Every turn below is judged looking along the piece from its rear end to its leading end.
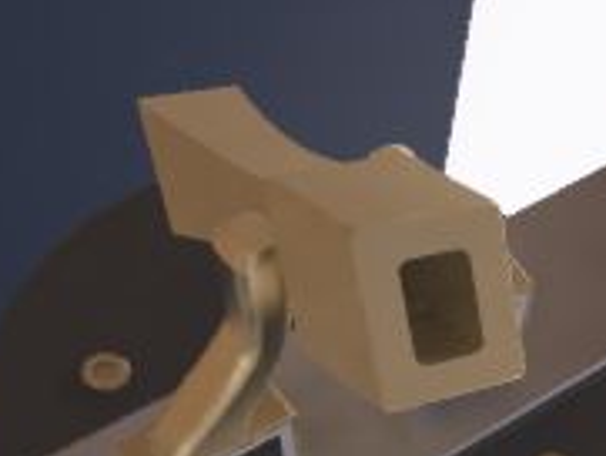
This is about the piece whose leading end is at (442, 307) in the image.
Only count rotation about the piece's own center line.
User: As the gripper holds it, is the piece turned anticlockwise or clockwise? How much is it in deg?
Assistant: 16.0 deg anticlockwise
